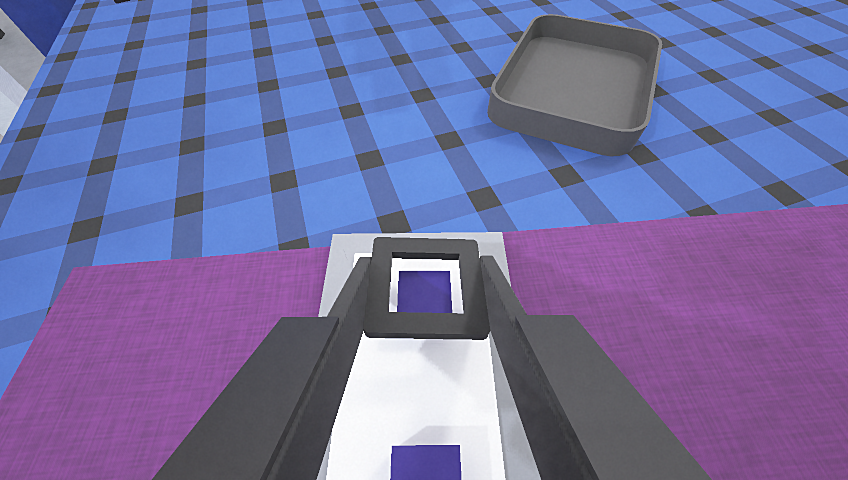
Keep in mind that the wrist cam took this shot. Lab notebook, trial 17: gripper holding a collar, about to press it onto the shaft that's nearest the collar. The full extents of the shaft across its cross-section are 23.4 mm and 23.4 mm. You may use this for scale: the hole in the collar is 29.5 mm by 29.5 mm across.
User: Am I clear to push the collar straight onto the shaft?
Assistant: Not yet. Swing the collar's back end 3.5 deg left and 7.4 deg towards the camera, pivoting on its lower end. Then push it straight on.
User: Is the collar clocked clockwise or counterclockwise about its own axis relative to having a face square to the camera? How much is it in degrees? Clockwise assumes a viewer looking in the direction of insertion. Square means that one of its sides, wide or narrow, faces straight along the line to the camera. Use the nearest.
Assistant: 5.2 deg counterclockwise
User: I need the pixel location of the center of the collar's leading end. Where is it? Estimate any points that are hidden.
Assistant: (425, 286)
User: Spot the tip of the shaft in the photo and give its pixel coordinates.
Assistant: (424, 293)
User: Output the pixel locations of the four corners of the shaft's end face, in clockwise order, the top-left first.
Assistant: (398, 270), (450, 270), (452, 319), (396, 319)
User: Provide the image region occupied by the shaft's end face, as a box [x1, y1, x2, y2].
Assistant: [396, 270, 452, 319]
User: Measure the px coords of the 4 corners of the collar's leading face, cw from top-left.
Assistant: (374, 243), (475, 246), (488, 340), (363, 338)
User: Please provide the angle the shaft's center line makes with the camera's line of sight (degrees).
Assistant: 25.6
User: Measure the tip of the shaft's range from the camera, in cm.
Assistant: 15.2 cm
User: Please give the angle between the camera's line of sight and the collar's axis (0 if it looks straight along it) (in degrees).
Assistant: 34.3
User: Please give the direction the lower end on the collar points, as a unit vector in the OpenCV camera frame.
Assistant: [-0.04, 0.67, 0.75]
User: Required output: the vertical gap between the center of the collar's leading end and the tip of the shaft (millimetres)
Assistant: 7.7
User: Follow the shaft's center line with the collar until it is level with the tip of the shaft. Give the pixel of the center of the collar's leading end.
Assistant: (426, 294)
